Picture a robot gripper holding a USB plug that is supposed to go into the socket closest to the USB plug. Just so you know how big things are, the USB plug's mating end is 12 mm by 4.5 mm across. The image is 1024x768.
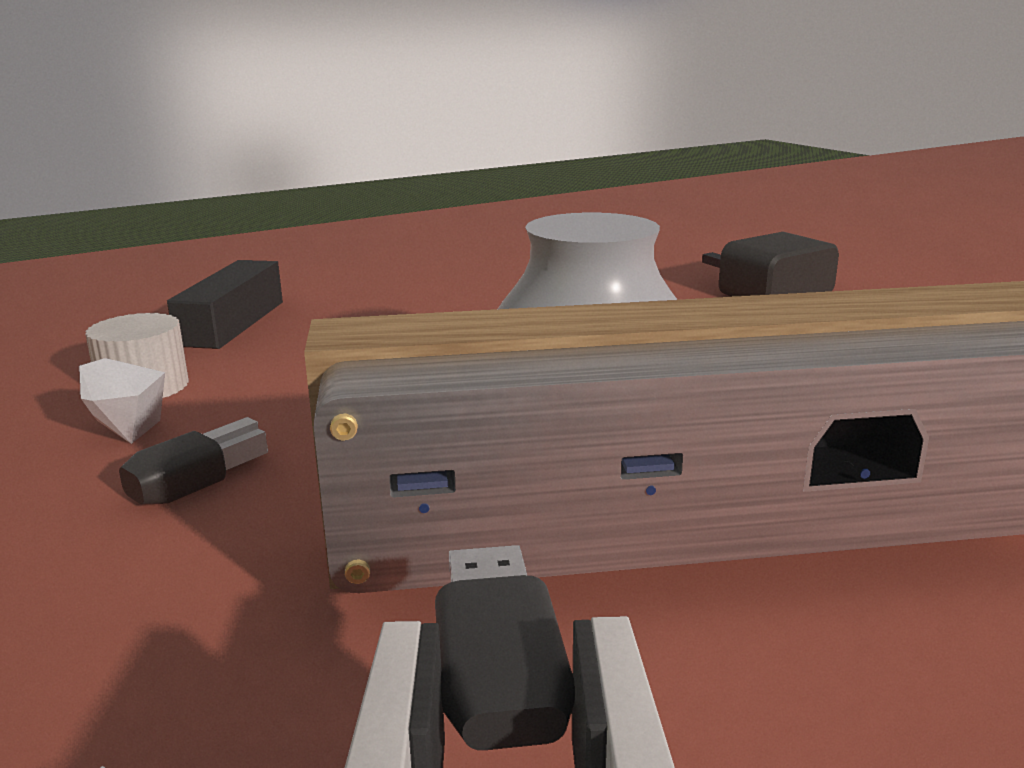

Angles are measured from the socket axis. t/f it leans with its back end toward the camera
true
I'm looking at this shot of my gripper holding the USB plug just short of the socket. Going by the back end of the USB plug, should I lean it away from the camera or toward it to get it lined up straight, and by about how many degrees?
Away from the camera, 3.6°
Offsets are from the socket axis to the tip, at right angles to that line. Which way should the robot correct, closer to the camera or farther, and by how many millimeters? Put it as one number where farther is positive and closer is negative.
-2 mm
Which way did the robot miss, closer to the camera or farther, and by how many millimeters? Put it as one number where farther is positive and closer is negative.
+2 mm
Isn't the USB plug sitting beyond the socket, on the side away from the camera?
Yes
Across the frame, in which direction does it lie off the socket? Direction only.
right
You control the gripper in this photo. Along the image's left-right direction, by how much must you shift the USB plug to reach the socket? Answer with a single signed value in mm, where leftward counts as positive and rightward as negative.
+9 mm
